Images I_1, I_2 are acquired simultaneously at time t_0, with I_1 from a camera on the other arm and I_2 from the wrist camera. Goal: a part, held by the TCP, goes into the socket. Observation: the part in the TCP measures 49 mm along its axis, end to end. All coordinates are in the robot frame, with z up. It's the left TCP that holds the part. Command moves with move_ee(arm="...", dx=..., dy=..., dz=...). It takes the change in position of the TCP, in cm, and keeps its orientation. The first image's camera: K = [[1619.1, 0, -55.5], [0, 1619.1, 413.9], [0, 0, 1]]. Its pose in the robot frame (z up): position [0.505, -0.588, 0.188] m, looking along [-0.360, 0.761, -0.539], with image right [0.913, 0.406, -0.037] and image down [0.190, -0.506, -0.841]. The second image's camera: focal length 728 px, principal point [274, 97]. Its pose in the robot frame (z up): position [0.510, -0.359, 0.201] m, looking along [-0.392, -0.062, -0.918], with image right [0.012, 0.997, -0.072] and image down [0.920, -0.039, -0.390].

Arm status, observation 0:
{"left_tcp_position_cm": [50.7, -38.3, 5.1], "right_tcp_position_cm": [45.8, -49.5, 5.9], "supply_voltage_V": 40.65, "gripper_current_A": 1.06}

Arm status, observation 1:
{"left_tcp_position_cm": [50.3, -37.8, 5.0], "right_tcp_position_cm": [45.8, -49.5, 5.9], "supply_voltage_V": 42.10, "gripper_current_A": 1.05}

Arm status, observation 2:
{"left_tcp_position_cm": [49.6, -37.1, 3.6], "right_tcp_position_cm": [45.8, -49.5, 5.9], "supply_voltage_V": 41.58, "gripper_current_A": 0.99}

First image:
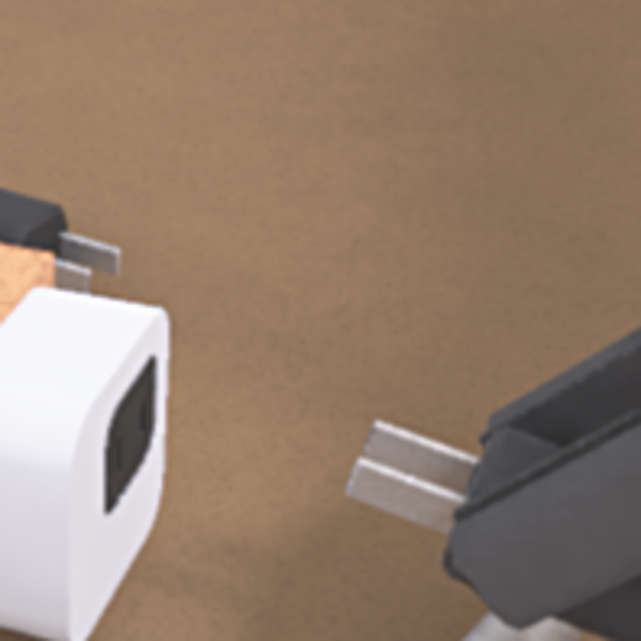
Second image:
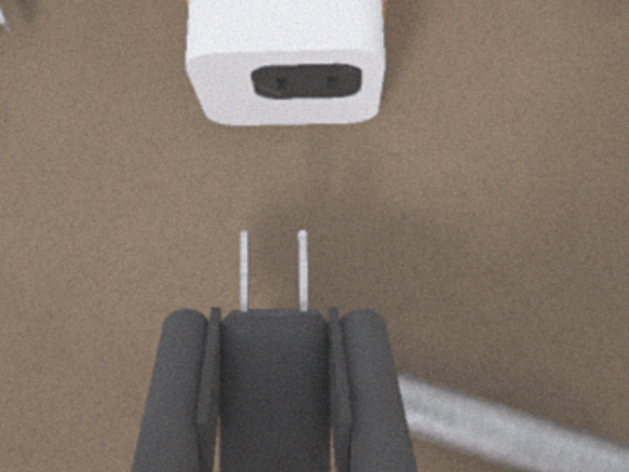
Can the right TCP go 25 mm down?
move_ee(arm="right", dx=0.0, dy=0.0, dz=-2.5)
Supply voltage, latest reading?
41.58 V
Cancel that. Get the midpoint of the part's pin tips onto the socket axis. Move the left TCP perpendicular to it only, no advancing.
move_ee(arm="left", dx=0.0, dy=0.8, dz=-1.0)
